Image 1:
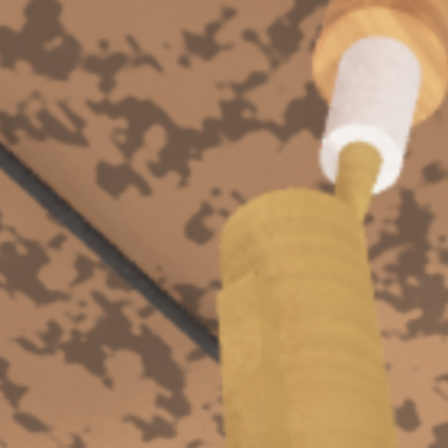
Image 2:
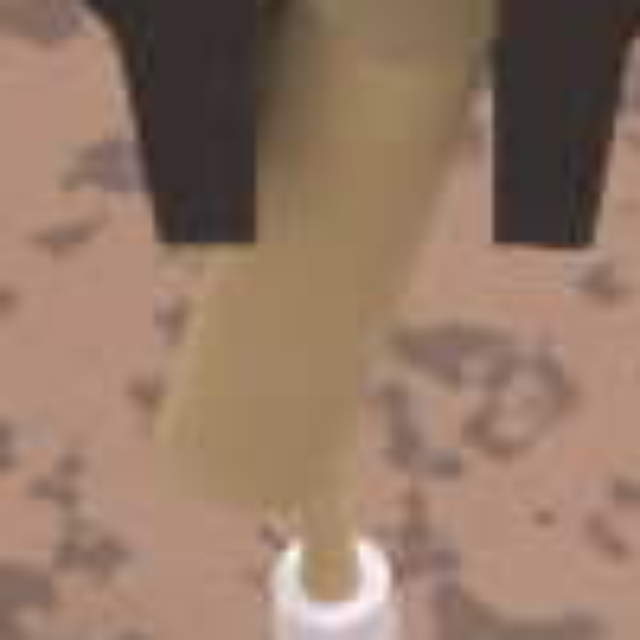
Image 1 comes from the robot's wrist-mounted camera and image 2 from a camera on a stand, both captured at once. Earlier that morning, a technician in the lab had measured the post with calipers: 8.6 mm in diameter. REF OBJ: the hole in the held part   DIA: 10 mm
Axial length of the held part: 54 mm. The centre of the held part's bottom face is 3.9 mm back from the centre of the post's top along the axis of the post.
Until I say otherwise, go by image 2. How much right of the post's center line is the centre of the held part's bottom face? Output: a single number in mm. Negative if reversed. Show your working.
Leading end at (253,433), post at (320,478)
Gap along the axis ≈ 3.9 mm
Pushed straight on, it lands at (257,470)
Its miss has a component of 61.8 px left
Scale that way ≈ 15.37 px/mm
Offset = 61.8 / 15.37 = 4.0 mm
=> -4.0
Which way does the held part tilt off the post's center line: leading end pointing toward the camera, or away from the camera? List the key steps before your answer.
Leading end at (253,433)
30 mm back along its center line: (335,190)
If it were straight, that would be at (219,136)
The difference has a component of 54.0 px toward the camera
At about 12.63 px/mm, that's 54.0 / 12.63 = 4.3 mm
Its tail end leans asin(4.3 / 30) = 8° that way, so its leading end points away from the camera
=> away
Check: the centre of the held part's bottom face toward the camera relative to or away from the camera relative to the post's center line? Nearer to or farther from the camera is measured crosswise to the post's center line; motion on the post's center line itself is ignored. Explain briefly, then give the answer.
Image 2: leading end at (253,433), post at (320,478)
Image 1: leading end at (292,240), post at (345,227)
Let g be the gap along the axis, d the offset away from image 2's camera, and s the offset to the right in image 2
s ≈ -4.0 mm
In image 2 it looks 3.3 mm out along the axis: 0.61 g + 0.8 d + 0.01 s = 3.3
In image 1 it looks 2.1 mm out along the axis: 0.59 g - 0.79 d - 0.18 s = 2.1
Solving: g = 3.9 mm, d = 1.2 mm
=> away
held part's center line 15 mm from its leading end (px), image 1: (306,371)
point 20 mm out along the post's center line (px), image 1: (311,376)
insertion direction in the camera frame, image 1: [0.10, -0.62, 0.78]
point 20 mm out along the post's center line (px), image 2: (300,286)
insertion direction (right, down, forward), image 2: [0.00, 0.53, 0.85]
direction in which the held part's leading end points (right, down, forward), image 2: [-0.24, 0.42, 0.88]
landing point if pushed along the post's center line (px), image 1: (299,214)
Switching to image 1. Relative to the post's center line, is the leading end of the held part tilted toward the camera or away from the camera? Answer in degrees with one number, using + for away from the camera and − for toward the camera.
-5
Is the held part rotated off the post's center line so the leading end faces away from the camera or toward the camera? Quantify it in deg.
5 deg toward
